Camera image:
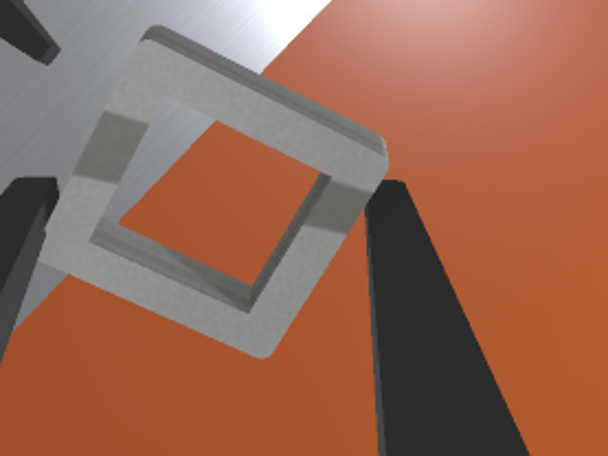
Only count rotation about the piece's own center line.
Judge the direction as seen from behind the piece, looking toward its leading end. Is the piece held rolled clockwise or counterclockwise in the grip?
clockwise

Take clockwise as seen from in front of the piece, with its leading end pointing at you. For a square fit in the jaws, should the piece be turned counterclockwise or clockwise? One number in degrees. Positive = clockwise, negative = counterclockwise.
+28

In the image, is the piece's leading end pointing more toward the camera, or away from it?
away

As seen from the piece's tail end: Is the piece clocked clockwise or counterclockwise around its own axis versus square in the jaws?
clockwise
